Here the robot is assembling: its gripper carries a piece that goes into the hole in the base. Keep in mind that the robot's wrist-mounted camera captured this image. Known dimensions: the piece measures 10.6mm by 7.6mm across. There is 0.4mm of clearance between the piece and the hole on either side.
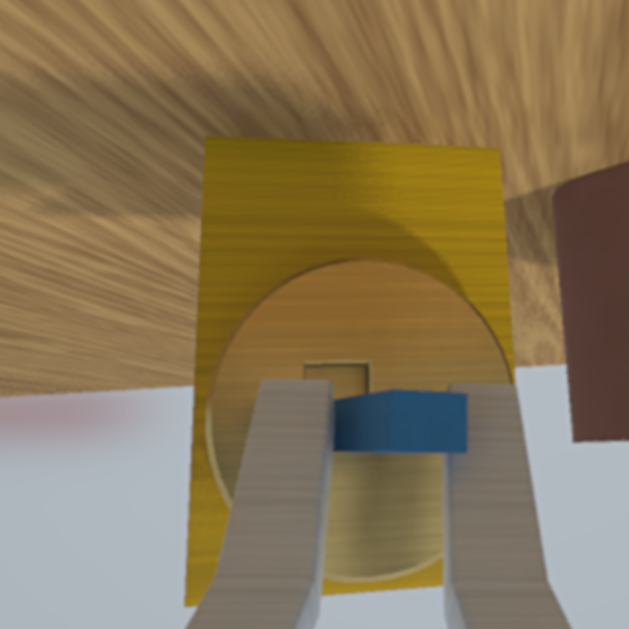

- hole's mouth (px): (338, 386)
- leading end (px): (361, 426)
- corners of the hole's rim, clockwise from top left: (305, 363), (369, 362), (370, 410), (305, 412)
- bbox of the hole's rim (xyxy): [305, 362, 370, 412]
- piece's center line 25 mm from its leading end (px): (423, 421)
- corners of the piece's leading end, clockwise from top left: (330, 400), (393, 403), (391, 453), (326, 451)
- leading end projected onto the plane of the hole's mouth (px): (346, 431)
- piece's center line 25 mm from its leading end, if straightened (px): (389, 418)
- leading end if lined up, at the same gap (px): (351, 377)

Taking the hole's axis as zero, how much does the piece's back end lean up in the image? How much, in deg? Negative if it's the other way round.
-0.9

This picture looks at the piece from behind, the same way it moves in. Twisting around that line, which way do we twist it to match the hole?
Counterclockwise.

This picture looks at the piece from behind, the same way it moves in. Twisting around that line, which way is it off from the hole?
Clockwise.

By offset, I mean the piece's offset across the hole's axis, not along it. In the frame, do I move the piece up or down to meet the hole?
up

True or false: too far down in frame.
True
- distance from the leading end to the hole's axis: 7.7 mm
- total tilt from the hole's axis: 10.5°
